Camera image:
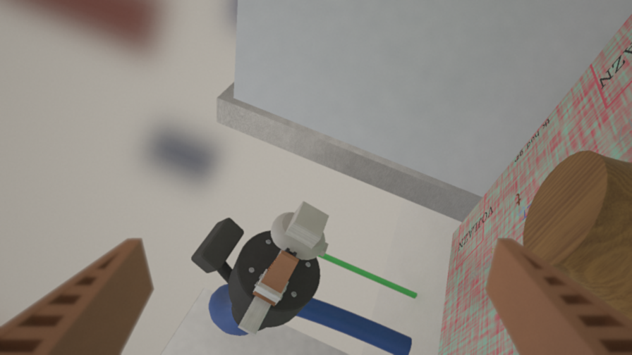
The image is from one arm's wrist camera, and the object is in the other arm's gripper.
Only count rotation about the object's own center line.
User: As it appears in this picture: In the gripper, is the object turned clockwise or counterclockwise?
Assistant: counterclockwise

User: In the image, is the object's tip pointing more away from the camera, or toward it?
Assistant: toward

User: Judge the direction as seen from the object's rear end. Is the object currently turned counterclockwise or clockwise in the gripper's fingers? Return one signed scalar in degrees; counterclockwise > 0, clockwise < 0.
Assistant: -4

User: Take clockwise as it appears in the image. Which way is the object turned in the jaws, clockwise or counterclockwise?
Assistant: counterclockwise

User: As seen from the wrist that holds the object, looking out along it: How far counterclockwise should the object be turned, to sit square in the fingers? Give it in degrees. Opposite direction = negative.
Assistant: 4
